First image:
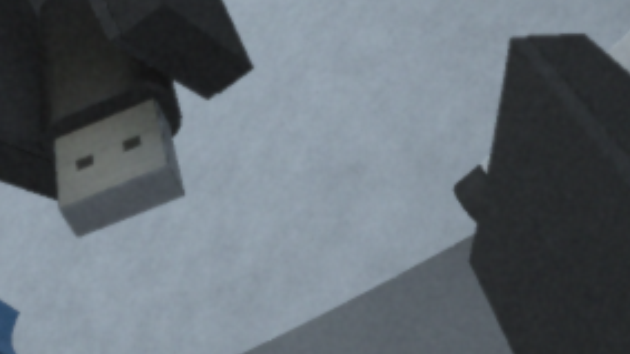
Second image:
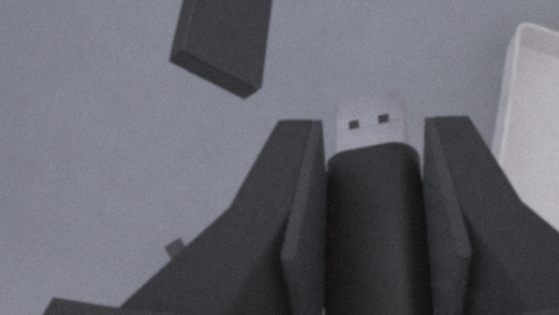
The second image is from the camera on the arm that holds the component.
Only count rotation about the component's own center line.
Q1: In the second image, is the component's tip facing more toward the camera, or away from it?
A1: away
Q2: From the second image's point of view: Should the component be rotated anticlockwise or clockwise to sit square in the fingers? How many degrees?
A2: 15.8° clockwise
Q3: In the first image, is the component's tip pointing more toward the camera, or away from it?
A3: toward
